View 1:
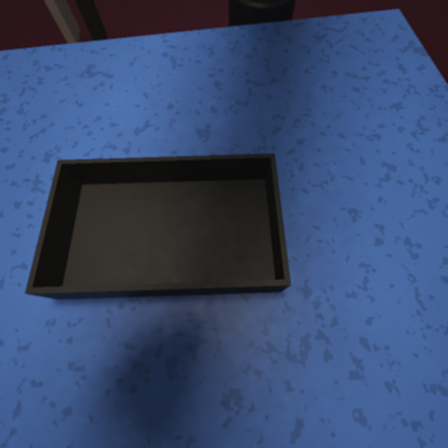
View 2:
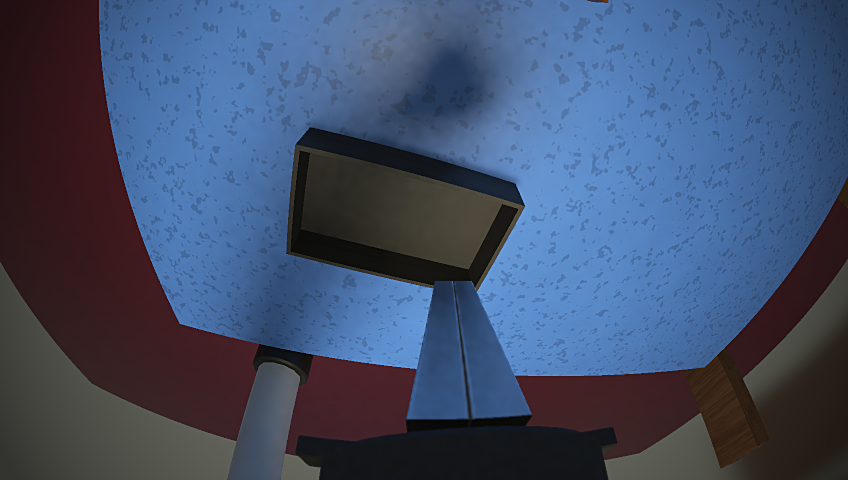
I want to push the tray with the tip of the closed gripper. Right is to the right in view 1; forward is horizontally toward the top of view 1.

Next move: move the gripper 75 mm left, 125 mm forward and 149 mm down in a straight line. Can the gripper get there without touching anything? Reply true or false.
false
